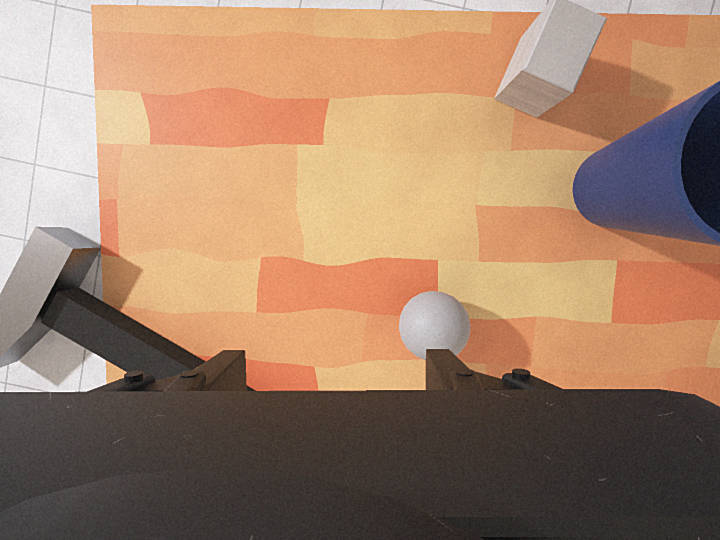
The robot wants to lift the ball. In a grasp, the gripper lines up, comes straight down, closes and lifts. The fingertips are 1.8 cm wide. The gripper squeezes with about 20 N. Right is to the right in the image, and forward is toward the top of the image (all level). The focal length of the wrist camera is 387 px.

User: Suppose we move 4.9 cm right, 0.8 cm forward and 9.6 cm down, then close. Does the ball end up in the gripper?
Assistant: No.

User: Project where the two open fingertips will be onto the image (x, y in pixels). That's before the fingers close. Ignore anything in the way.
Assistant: [376, 304] and [482, 303]

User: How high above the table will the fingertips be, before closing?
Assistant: 4.1 cm

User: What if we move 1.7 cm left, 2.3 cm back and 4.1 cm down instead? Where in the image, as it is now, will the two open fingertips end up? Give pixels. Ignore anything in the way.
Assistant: [237, 391] and [373, 390]

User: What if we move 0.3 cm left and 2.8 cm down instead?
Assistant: [258, 351] and [407, 350]
